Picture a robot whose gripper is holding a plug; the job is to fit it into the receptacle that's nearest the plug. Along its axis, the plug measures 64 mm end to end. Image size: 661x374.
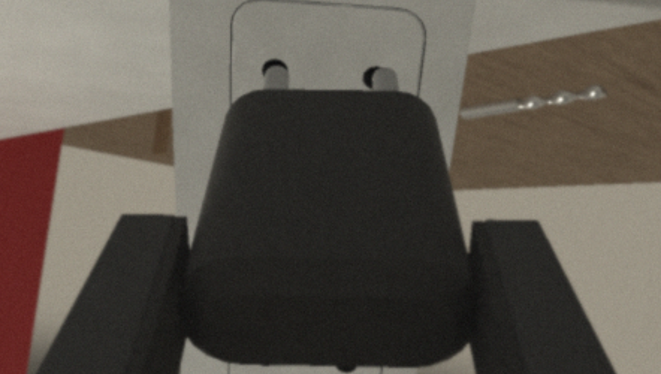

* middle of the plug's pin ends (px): (331, 76)
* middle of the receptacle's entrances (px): (325, 74)
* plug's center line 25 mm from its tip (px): (330, 148)
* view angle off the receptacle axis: 26.8°
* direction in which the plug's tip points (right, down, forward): [0.02, -0.44, 0.90]
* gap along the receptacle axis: 8 mm
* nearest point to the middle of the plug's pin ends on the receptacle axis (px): (323, 95)
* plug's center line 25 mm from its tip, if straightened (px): (325, 152)
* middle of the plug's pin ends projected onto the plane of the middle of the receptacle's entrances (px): (332, 56)

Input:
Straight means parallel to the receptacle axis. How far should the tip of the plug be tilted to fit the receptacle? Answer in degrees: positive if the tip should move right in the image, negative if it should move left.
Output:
+1.5°

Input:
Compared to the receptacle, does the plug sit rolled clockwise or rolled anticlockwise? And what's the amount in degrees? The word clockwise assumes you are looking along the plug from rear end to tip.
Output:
3.1° anticlockwise

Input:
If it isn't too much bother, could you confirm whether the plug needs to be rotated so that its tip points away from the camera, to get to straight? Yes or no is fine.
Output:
No

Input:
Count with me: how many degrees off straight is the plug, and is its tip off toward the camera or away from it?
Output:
1.8 degrees, away from the camera.

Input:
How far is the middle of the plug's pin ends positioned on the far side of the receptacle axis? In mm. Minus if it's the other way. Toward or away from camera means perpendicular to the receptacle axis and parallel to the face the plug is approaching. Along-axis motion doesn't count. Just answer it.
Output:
-4

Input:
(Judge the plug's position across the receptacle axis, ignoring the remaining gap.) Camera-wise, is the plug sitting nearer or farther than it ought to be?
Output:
nearer
